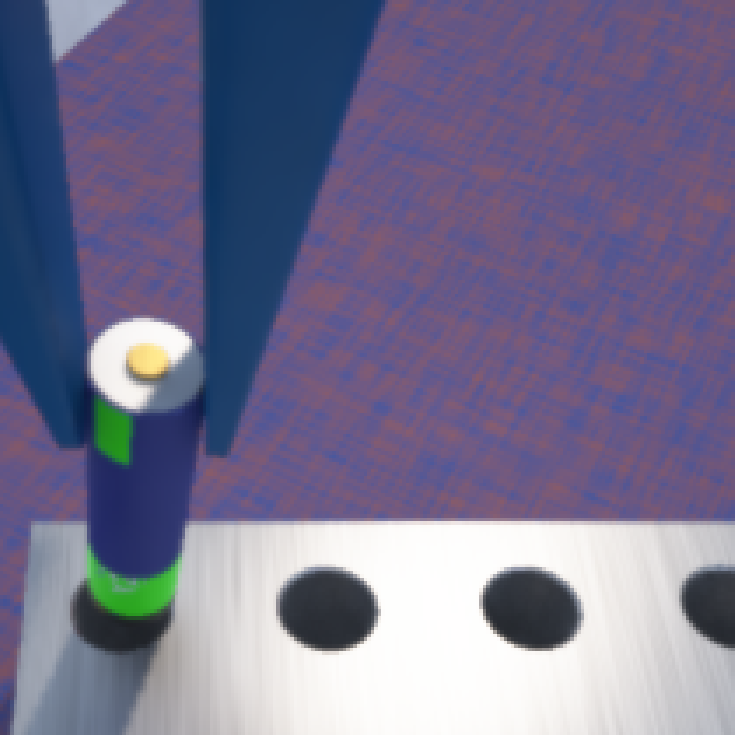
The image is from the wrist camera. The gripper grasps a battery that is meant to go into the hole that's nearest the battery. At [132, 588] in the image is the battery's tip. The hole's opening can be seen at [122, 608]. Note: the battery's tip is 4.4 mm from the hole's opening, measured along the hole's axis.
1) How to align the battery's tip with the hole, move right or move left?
Left
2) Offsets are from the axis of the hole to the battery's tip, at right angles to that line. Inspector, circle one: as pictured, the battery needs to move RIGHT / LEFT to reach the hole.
Left
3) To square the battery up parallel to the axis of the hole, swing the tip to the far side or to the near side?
Near side
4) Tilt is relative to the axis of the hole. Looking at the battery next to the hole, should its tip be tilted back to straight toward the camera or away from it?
Its tip should be tilted back toward the camera.
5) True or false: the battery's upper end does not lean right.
false
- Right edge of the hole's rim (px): [170, 602]
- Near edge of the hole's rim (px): [127, 649]
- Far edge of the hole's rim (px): [117, 569]
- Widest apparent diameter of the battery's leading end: 88 px
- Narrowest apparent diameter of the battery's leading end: 76 px
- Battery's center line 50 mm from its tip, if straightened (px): [110, 405]
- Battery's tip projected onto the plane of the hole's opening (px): [134, 600]
